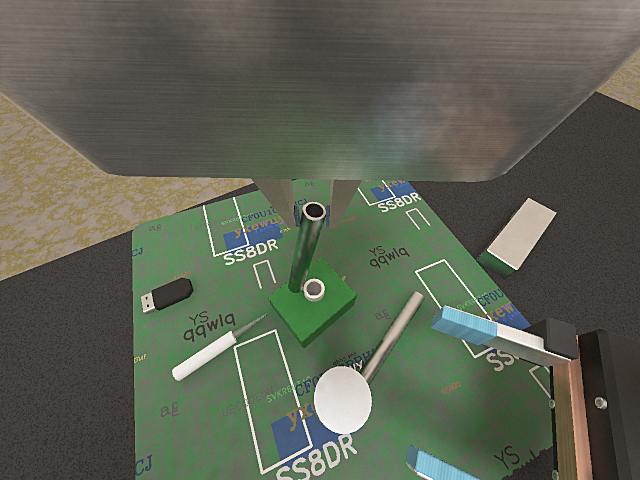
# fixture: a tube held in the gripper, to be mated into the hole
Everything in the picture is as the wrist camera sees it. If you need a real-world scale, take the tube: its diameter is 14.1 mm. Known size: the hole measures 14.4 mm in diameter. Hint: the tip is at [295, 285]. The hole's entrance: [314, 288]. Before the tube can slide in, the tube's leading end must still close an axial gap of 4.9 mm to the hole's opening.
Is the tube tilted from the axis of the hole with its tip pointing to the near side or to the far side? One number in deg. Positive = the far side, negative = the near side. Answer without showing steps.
2
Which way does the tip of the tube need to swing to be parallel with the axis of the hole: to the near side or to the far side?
near side
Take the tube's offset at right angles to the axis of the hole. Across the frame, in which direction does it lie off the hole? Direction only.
left
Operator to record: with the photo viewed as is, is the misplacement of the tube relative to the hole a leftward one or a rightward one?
Leftward
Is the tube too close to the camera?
No.
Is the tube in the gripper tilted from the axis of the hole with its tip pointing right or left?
left
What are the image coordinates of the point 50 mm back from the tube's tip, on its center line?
[301, 260]
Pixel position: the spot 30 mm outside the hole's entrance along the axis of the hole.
[313, 274]
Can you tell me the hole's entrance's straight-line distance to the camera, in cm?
24.3 cm
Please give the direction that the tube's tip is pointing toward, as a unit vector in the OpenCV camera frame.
[-0.20, 0.53, 0.83]
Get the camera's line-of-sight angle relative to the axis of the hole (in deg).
23 degrees
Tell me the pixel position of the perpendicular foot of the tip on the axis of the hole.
[313, 286]
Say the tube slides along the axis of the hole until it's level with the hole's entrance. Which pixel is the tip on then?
[296, 288]
